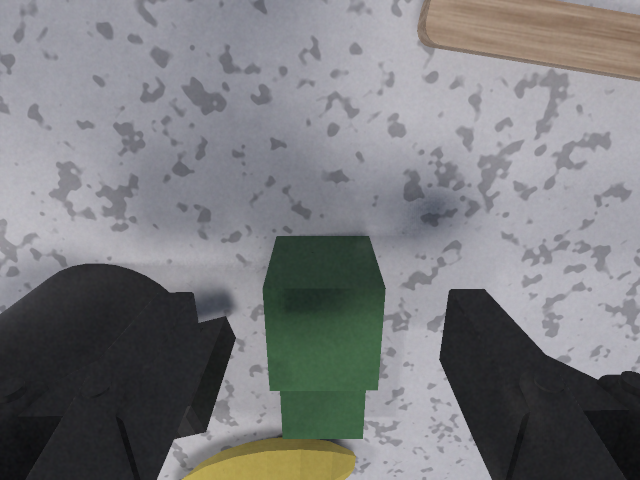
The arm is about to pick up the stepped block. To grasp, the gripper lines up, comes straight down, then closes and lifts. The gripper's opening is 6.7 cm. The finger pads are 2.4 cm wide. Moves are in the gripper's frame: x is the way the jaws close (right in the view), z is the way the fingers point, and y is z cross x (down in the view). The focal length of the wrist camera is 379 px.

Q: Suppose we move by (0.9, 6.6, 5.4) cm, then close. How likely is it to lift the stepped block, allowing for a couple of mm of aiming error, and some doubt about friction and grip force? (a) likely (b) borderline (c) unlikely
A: b

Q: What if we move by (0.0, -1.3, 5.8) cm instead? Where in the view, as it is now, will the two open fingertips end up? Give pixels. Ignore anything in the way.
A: (236, 214) and (403, 212)

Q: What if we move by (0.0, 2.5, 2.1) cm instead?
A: (226, 351) and (417, 349)
